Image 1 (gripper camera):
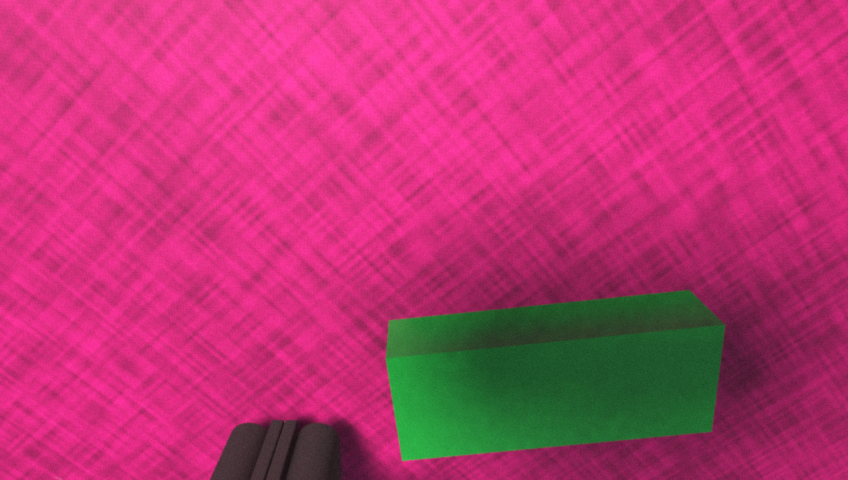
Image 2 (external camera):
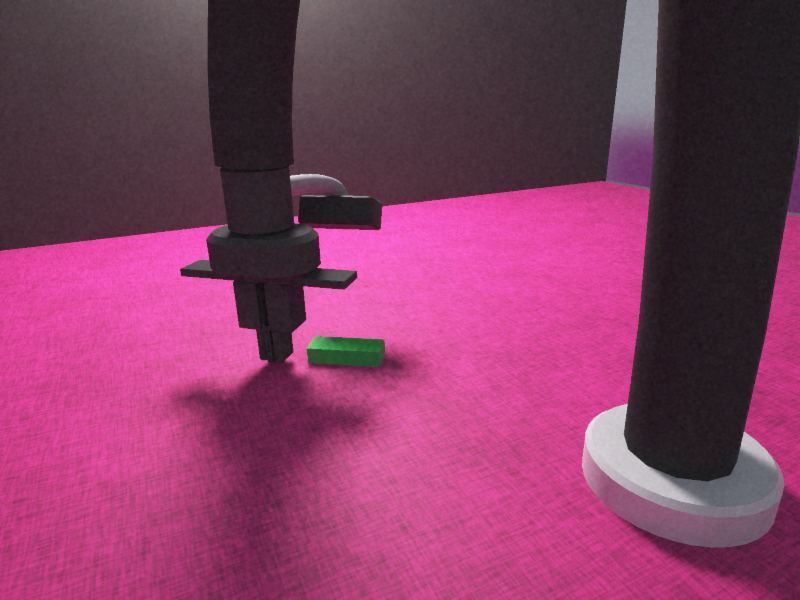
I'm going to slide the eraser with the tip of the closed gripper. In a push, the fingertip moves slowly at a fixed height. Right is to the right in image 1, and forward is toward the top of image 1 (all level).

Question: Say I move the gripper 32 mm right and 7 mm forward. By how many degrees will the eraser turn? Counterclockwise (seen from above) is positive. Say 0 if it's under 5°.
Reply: 7
